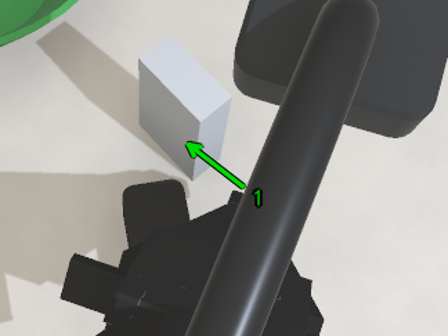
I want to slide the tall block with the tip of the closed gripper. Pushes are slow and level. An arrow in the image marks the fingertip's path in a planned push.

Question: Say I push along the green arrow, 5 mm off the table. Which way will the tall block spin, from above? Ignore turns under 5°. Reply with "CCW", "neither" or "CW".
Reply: neither
